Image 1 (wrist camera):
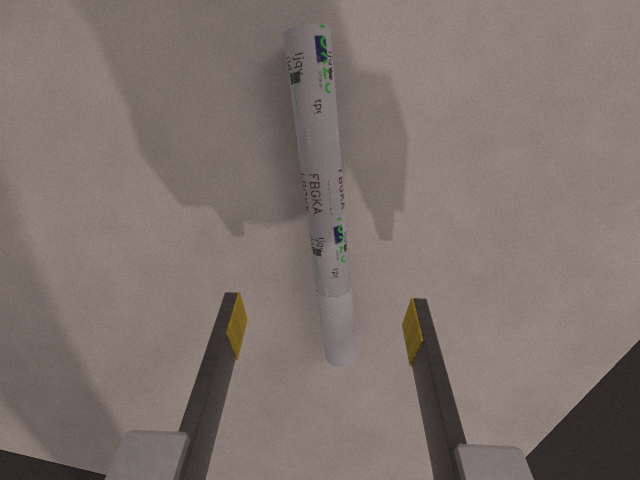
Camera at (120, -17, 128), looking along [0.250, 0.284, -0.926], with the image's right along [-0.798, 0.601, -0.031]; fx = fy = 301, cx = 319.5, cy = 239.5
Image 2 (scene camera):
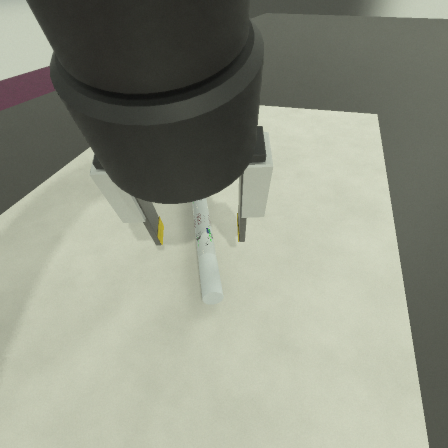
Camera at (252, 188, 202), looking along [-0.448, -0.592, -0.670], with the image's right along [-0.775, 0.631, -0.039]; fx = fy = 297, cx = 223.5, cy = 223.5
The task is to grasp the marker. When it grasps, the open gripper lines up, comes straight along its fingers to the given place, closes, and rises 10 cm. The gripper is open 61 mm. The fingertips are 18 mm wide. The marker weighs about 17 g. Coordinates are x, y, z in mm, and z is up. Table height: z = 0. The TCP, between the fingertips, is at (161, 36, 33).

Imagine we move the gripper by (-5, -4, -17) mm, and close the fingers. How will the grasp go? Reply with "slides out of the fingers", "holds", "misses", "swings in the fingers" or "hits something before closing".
slides out of the fingers

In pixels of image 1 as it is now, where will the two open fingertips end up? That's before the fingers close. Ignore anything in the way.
(258, 271) and (403, 275)

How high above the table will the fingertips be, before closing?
17 mm
